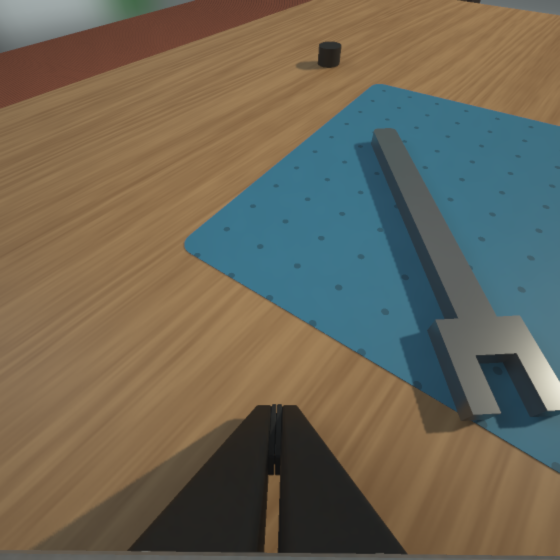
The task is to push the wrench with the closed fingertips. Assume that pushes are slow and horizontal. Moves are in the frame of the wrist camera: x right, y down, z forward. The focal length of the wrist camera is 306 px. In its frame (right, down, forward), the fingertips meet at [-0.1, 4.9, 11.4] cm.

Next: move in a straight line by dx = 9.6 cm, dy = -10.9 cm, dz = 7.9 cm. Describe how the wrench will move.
It slides, and turns clockwise by about 10° (seen from above).

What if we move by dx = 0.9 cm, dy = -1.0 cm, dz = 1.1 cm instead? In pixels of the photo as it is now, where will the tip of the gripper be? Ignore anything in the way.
[298, 376]
